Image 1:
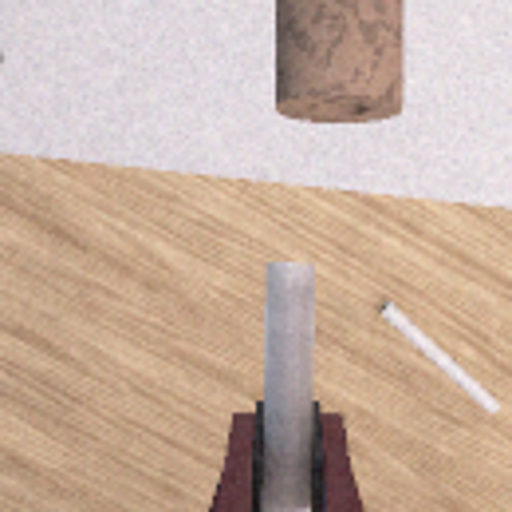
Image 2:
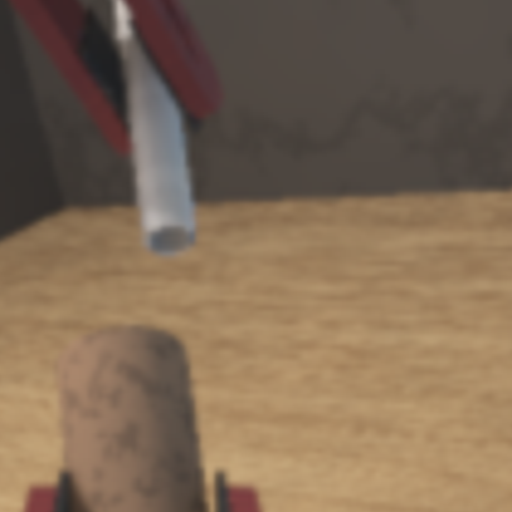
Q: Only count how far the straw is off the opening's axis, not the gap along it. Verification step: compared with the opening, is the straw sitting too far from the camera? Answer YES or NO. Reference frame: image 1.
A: YES
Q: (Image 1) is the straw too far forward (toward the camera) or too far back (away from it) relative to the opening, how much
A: too far back, 5.9 mm
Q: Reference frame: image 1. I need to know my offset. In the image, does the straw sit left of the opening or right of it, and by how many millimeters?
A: Left of it, 6.6 mm
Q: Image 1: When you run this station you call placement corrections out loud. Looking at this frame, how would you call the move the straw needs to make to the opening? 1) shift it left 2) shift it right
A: 2
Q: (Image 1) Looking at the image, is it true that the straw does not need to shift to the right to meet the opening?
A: No
